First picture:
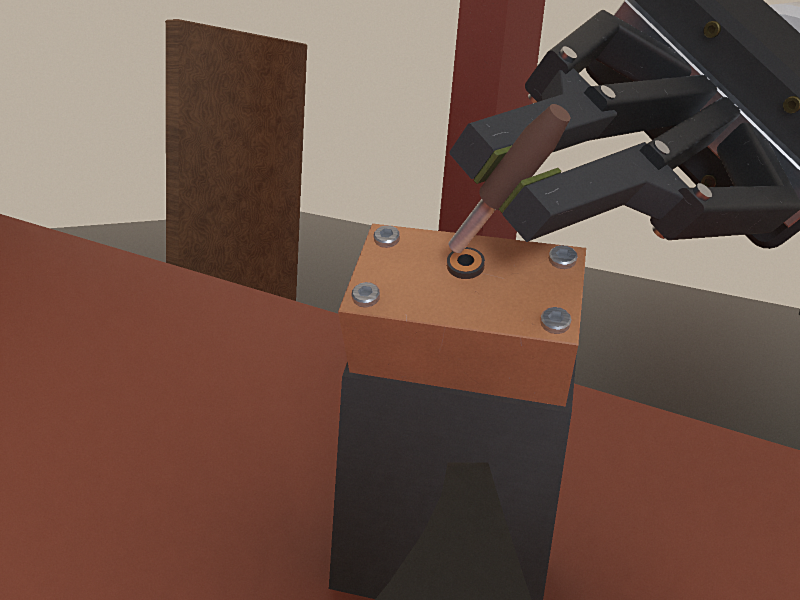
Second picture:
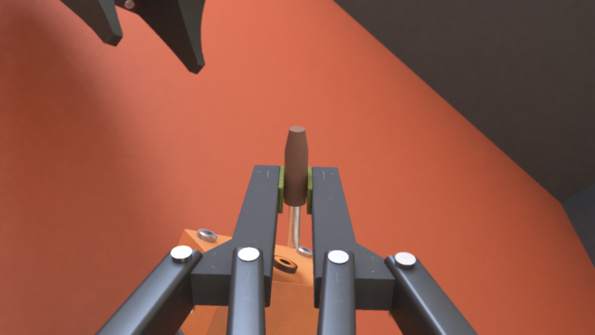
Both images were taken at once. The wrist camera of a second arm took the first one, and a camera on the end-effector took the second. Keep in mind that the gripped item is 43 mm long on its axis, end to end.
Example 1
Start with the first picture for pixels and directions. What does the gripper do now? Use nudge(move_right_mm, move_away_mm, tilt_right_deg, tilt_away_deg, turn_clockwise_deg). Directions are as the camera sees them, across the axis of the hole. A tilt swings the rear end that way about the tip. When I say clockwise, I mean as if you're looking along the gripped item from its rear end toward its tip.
nudge(2.7, 1.2, -29, 2, 0)
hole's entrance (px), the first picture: (465, 260)
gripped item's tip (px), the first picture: (454, 248)
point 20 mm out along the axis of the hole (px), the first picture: (466, 196)
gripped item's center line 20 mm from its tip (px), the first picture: (498, 191)
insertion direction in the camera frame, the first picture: [0.06, 0.67, 0.74]
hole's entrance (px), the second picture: (285, 261)
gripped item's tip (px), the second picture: (293, 246)
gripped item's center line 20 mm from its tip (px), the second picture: (295, 195)
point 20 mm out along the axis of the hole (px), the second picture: (308, 207)
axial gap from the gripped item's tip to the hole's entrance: 0.0053 m
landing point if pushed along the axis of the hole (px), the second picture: (287, 260)
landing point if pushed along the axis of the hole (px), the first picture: (454, 263)
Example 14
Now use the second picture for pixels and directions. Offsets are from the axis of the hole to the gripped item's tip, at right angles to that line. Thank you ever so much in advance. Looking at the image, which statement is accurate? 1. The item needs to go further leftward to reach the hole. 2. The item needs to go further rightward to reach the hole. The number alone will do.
1
